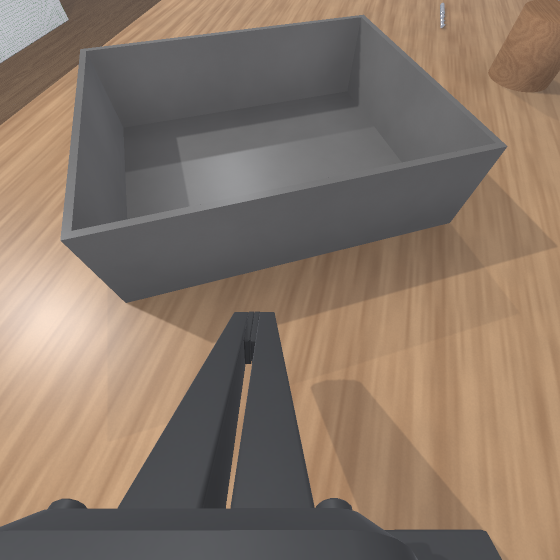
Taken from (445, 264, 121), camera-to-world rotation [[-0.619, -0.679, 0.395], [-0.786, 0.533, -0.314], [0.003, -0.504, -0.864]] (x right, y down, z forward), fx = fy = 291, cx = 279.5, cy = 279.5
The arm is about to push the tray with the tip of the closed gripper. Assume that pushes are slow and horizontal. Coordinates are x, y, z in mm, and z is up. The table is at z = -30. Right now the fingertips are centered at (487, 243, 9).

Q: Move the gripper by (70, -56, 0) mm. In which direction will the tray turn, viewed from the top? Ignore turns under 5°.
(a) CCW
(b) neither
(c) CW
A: b

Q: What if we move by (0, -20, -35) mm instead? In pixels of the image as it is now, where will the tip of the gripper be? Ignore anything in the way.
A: (289, 326)

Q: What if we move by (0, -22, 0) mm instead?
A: (296, 292)

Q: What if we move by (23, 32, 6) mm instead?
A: (152, 320)

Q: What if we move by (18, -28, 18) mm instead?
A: (280, 235)
